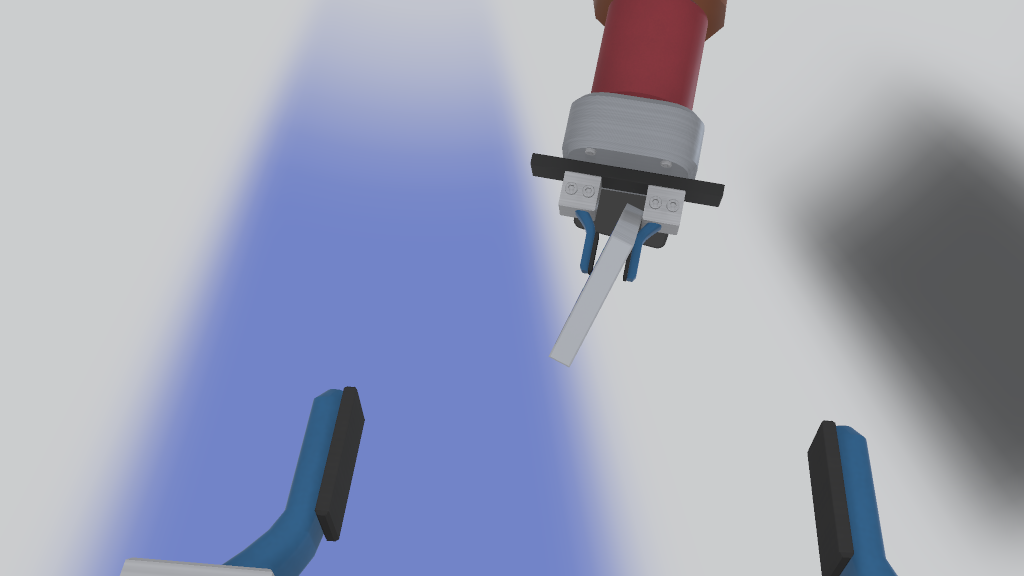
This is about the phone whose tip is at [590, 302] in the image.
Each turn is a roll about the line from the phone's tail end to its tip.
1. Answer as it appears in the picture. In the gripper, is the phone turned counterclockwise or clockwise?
clockwise
